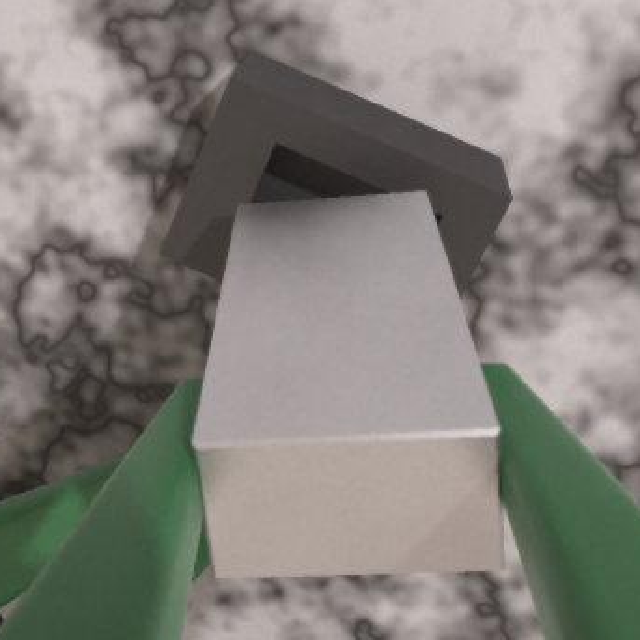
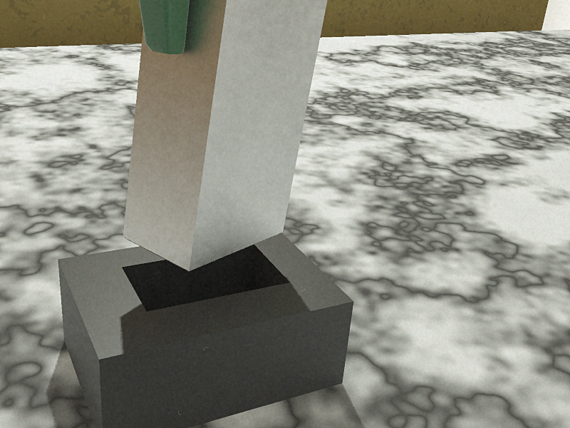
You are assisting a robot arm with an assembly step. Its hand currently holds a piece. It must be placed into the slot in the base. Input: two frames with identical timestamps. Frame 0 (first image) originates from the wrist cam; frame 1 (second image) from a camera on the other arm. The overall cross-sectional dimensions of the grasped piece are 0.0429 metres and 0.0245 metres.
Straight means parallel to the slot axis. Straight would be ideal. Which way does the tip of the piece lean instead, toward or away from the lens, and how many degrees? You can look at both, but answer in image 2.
Toward the lens, 3°
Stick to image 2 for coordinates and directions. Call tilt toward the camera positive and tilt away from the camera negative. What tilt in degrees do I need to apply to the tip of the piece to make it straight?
-3°
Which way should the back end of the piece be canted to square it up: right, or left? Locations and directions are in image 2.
It should be canted left.
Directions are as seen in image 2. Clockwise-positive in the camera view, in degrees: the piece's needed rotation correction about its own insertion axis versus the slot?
28°
